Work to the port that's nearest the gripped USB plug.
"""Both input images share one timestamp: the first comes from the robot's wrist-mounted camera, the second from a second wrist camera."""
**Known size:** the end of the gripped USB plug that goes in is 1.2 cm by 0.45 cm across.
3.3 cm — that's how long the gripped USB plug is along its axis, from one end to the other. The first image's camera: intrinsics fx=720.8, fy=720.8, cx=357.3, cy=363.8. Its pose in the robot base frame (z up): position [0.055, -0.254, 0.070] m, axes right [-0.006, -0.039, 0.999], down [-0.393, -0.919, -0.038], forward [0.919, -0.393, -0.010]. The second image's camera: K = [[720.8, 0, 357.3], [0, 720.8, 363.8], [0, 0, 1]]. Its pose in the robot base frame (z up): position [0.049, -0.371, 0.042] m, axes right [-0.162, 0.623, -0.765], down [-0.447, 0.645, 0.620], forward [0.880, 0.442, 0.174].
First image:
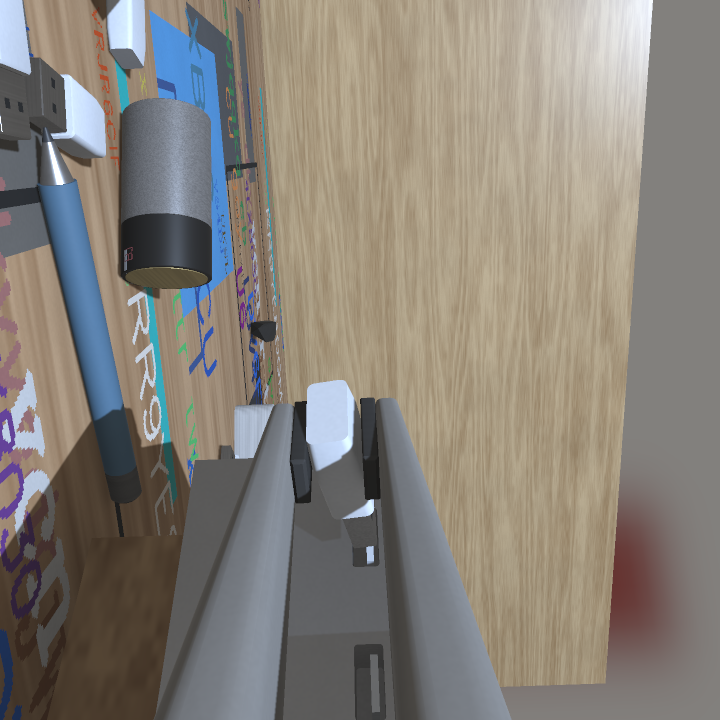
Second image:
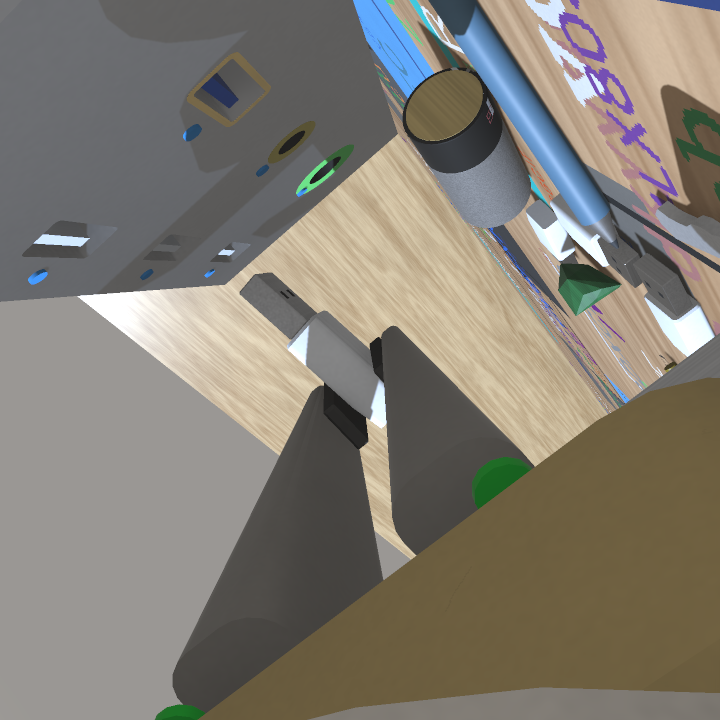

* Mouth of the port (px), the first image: (365, 536)
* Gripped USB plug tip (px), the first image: (364, 519)
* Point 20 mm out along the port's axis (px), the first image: (362, 481)
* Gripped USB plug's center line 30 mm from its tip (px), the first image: (331, 423)
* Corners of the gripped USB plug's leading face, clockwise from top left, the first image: (351, 493), (374, 491), (377, 546), (353, 549)
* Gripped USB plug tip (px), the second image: (255, 281)
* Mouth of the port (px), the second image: (231, 252)
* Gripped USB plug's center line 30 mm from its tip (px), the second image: (381, 395)
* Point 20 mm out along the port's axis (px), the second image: (303, 340)
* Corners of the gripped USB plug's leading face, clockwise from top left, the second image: (254, 273), (271, 271), (255, 289), (237, 293)
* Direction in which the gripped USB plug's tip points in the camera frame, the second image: [-0.74, -0.67, -0.02]
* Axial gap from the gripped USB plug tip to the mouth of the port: 7 mm
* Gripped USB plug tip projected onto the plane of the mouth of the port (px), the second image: (231, 252)
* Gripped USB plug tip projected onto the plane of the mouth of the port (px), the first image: (365, 536)

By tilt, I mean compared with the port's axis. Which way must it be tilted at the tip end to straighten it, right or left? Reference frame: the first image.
left

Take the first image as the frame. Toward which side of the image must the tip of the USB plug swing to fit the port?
Left

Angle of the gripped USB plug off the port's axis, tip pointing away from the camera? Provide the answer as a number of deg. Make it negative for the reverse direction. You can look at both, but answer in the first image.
-1.3

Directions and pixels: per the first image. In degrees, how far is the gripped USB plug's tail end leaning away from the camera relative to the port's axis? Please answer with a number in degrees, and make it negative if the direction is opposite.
1.3
